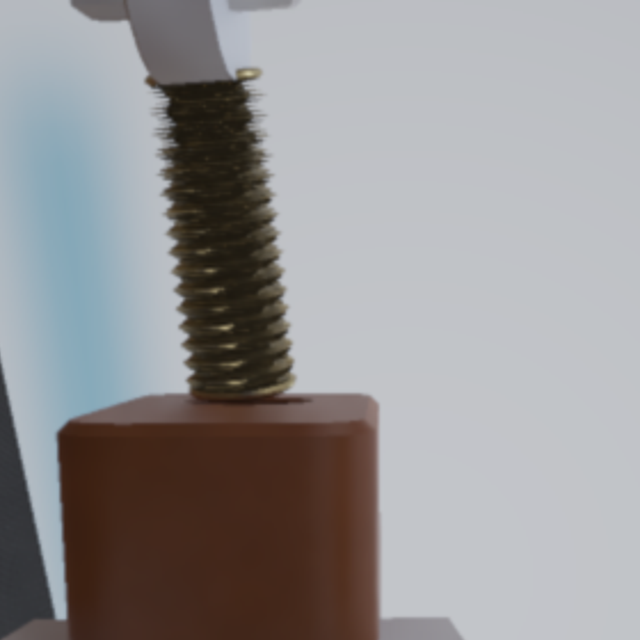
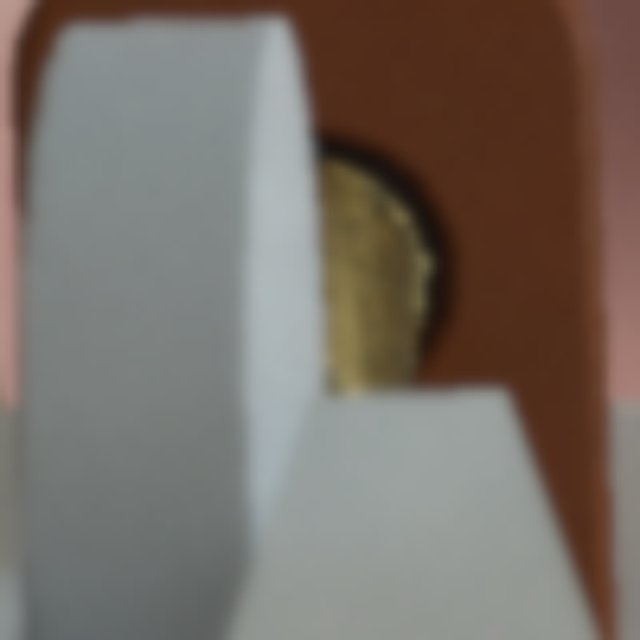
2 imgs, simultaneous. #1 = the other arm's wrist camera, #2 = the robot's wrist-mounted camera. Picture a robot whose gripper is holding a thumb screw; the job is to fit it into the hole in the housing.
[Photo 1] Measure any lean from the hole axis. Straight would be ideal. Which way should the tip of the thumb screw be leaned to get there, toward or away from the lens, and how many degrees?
Toward the lens, 11°

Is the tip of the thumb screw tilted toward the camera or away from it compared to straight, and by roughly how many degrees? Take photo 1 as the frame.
Away from the camera, 11°

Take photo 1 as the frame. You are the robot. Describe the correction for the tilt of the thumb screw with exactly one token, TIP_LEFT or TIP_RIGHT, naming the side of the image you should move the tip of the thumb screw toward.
TIP_LEFT

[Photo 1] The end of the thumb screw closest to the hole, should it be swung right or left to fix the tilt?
It should be swung left.
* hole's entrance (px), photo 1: (247, 400)
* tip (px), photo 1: (242, 388)
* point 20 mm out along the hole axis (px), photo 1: (241, 168)
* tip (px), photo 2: (302, 276)
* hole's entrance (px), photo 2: (313, 276)
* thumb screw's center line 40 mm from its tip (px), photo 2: (187, 617)
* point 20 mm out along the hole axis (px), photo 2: (305, 300)
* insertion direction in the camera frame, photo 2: [-0.09, -0.02, 1.00]
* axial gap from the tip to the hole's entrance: 1.1 mm
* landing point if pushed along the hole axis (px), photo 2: (302, 275)
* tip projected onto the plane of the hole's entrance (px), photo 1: (243, 400)

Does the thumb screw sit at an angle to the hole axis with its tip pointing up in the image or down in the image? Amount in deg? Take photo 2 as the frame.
up, 12 deg
